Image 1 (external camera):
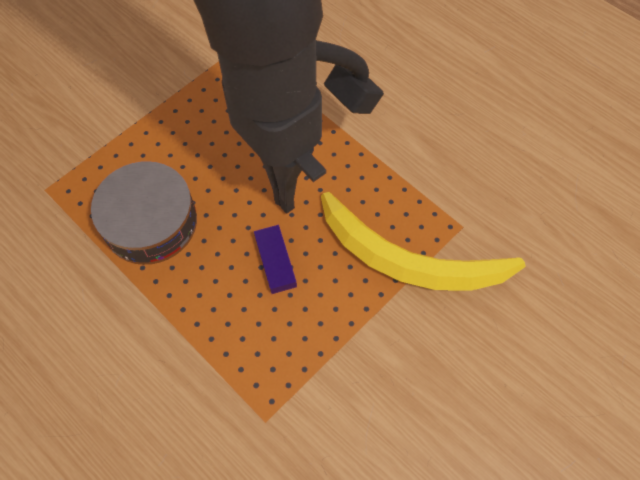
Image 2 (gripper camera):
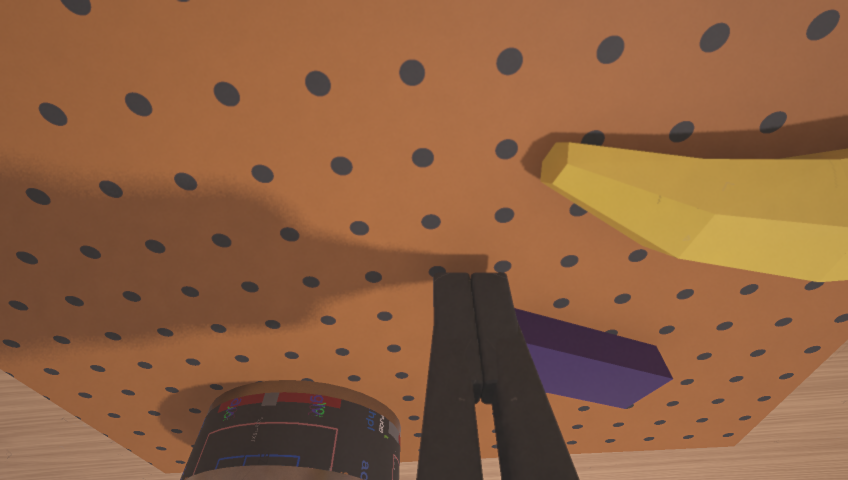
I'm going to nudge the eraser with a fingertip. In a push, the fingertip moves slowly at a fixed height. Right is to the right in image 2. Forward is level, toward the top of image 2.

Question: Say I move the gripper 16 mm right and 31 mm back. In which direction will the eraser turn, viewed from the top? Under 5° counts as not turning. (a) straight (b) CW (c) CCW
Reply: c

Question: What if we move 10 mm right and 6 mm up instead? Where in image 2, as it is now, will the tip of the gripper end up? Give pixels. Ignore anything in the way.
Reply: [510, 301]

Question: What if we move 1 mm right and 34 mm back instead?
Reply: [465, 354]
